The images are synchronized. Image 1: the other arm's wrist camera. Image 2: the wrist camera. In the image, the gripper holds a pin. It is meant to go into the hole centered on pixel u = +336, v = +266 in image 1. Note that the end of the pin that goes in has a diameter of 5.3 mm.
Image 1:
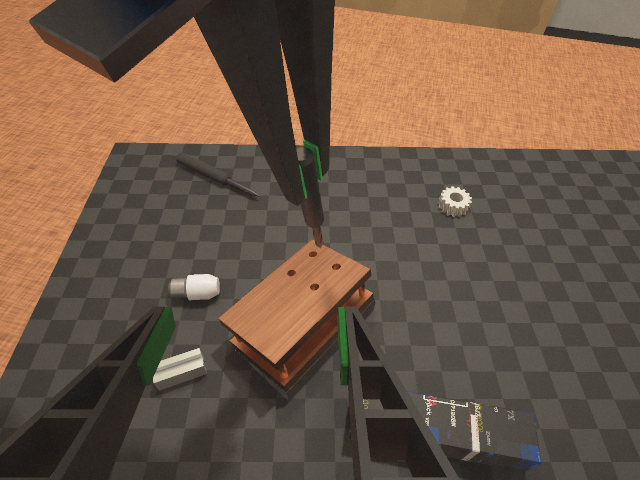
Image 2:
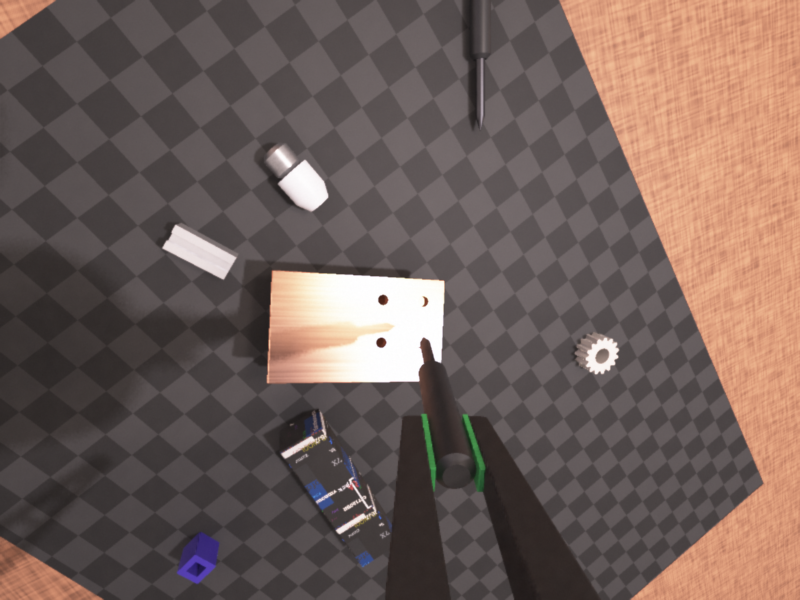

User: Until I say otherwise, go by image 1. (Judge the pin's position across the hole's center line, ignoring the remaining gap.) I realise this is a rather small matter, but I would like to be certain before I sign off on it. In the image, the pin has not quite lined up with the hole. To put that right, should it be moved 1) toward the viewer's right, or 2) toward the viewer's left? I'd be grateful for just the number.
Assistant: 1

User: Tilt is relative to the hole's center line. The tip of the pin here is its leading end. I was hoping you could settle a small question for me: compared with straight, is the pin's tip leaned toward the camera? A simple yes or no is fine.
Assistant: No
